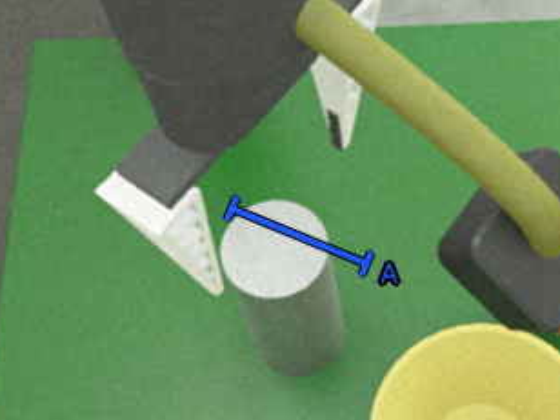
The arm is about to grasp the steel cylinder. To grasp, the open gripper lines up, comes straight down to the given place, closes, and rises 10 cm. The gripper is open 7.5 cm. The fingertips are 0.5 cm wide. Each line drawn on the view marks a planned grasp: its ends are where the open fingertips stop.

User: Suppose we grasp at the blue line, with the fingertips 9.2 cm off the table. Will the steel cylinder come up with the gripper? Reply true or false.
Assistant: false
